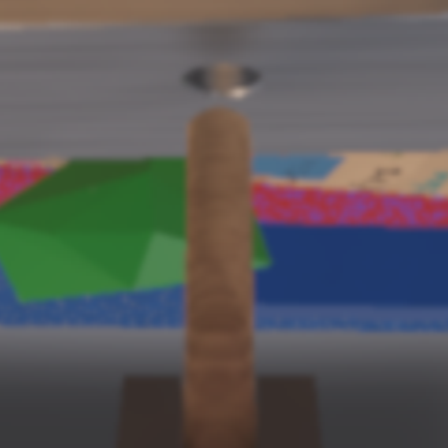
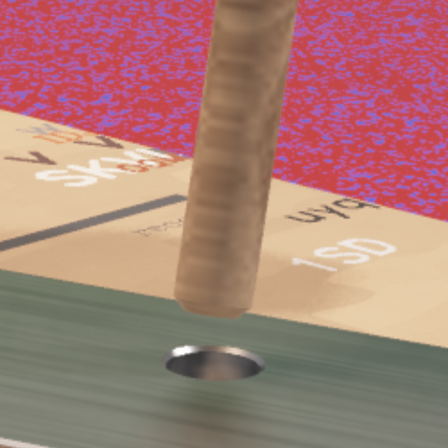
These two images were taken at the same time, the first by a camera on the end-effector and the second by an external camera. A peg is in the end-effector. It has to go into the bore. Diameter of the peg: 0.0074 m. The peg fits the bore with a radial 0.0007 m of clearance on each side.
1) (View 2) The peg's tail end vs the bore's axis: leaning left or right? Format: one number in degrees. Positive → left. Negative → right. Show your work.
Tip at [210, 313]
20 mm back along its center line: [242, 99]
If it were straight, that would be at [220, 102]
The difference has a component of 21.8 px right
At about 11.01 px/mm, that's 21.8 / 11.01 = 2.0 mm
Its tail end leans asin(2.0 / 20) = 6° that way, so its tip points left
Final answer: -6
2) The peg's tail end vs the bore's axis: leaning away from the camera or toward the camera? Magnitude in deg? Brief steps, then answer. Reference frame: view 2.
If it were straight, the peg would be seen about 72° from end-on
It's seen about 84° from end-on
Its tail end leans 84 - 72 = 12° away from the camera, so its tip points toward the camera
Final answer: Away, 12°
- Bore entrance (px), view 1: [222, 80]
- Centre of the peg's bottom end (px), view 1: [219, 119]
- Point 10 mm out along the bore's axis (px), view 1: [222, 161]
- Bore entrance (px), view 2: [213, 362]
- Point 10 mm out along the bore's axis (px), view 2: [218, 260]
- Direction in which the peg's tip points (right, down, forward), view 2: [-0.15, 0.98, 0.11]
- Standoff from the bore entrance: 4.8 mm
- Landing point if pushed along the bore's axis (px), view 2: [208, 362]
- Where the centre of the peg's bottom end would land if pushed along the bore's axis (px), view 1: [219, 81]
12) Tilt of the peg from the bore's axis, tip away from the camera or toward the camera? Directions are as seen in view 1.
Away
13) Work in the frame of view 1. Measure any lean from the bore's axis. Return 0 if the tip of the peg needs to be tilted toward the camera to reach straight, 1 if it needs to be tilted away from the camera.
0
